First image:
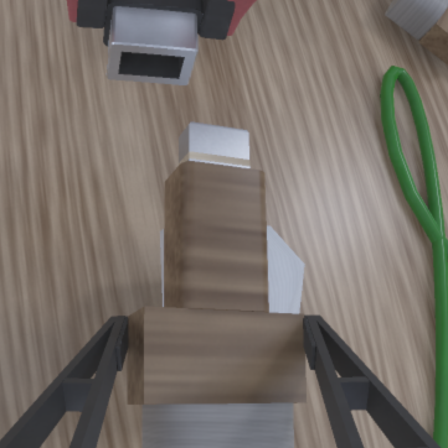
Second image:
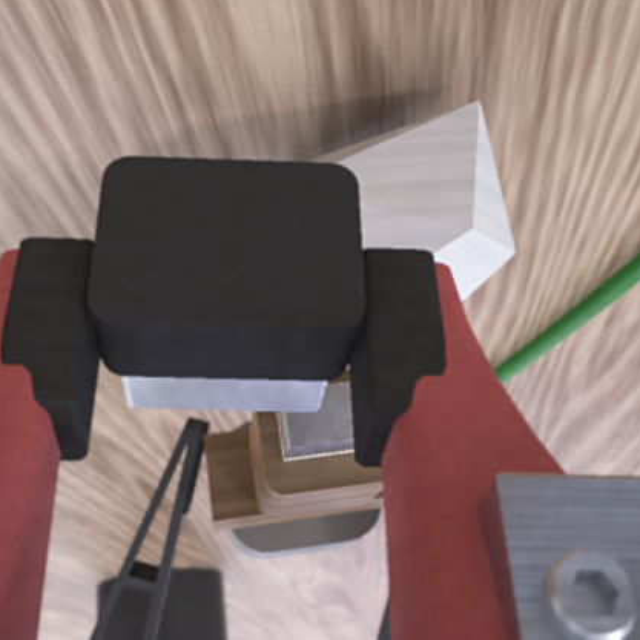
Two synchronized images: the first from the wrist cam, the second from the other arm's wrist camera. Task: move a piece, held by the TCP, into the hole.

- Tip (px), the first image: (213, 132)
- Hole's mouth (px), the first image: (150, 65)
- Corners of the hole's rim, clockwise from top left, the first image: (121, 51), (185, 56), (178, 79), (118, 74)
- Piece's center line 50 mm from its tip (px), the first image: (215, 351)
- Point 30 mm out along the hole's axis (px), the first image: (149, 171)
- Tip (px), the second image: (338, 411)
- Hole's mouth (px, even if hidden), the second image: (225, 350)
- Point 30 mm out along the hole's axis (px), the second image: (222, 441)
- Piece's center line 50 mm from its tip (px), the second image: (306, 470)
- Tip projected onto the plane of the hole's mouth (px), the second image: (357, 352)
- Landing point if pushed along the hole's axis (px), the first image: (210, 71)

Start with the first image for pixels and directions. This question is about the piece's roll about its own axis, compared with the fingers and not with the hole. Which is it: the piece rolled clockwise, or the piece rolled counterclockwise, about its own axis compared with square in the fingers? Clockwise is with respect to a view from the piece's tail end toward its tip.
Clockwise

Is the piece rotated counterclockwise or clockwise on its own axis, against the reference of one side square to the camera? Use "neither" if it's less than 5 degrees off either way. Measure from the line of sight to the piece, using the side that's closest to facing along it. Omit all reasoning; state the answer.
Clockwise

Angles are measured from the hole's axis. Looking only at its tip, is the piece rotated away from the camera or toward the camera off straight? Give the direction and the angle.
Toward the camera, 9°

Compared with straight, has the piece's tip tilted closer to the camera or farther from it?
Closer to the camera.

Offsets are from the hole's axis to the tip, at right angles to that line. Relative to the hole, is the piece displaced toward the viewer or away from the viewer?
Away from the viewer

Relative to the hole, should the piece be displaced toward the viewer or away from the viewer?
Toward the viewer

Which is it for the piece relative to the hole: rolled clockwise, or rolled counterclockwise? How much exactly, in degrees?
Clockwise, 9 degrees

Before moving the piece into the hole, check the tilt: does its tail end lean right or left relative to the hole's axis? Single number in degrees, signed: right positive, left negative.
-1

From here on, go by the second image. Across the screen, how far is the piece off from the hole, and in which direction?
14.5 mm to the right
